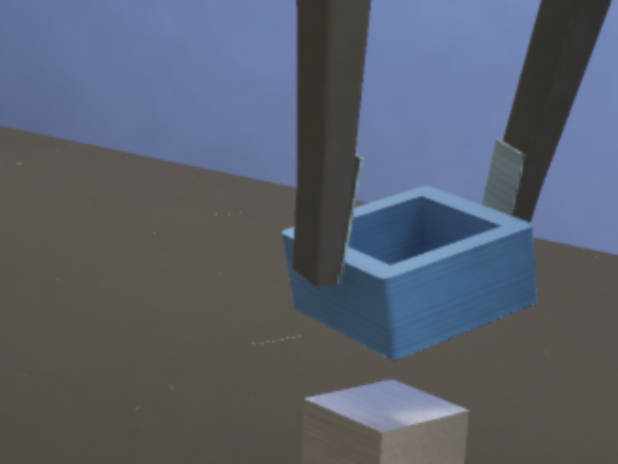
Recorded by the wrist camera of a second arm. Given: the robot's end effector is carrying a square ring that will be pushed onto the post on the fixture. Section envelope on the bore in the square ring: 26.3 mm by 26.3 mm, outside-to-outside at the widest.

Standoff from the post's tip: 15.7 mm

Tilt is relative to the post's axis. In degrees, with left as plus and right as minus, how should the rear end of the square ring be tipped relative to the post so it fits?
-10°
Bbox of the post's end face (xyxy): [304, 379, 468, 432]

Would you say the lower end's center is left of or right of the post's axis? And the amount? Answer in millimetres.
Right, 4.2 mm
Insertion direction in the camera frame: [-0.11, 0.95, 0.29]

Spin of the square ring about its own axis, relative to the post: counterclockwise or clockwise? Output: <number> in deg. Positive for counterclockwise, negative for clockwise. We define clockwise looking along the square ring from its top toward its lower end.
-7

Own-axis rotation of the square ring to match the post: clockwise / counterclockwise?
Counterclockwise

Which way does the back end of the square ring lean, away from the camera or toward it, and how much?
Toward the camera, 9 degrees.

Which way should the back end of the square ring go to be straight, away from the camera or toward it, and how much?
Away from the camera, 9 degrees.

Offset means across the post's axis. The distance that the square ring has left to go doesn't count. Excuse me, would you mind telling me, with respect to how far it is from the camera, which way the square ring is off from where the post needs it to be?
Too far from the camera

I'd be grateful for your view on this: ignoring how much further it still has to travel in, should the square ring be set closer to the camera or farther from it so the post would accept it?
closer
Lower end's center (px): (415, 305)
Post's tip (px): (387, 404)
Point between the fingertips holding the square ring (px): (410, 267)
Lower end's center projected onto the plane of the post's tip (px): (410, 379)

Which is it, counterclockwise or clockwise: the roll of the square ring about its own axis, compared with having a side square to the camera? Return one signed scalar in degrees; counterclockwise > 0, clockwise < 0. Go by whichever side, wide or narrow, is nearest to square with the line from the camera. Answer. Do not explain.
33
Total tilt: 13°
